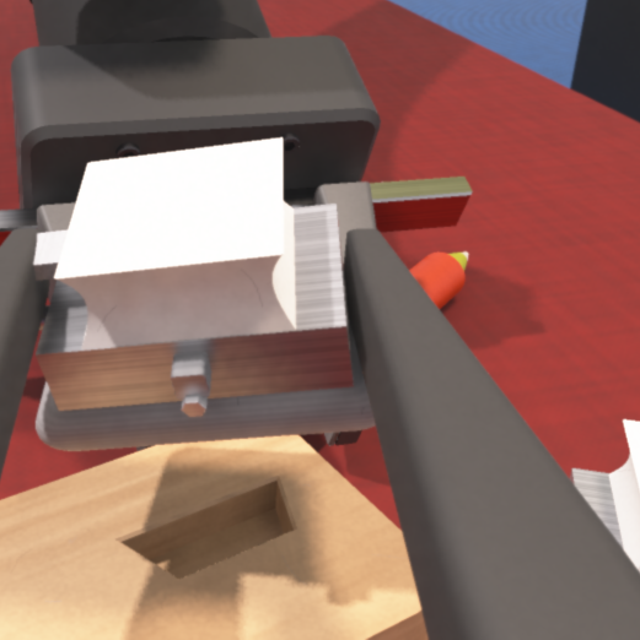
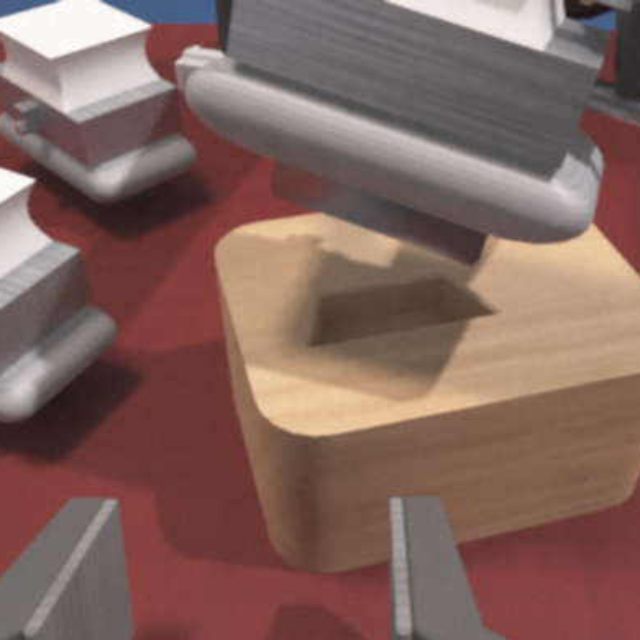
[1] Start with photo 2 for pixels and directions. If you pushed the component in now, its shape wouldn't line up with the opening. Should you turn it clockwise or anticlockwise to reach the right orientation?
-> Turn it anticlockwise.
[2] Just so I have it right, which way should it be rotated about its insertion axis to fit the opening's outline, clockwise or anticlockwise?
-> Anticlockwise
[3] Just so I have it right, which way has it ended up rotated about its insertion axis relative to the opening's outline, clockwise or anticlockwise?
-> Clockwise
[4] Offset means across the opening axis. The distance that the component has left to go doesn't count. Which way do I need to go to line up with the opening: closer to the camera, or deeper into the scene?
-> Deeper into the scene.
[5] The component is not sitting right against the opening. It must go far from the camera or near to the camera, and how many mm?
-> Far from the camera, by 4.4 mm.
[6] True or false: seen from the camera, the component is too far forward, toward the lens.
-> True
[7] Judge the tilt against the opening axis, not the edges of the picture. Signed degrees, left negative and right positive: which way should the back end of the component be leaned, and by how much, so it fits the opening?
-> -12°
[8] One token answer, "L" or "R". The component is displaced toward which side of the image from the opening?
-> L
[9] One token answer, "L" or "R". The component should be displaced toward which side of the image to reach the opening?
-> R
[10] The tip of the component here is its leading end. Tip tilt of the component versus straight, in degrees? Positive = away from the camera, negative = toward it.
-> -9°
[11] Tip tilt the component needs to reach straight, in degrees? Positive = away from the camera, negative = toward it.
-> +9°
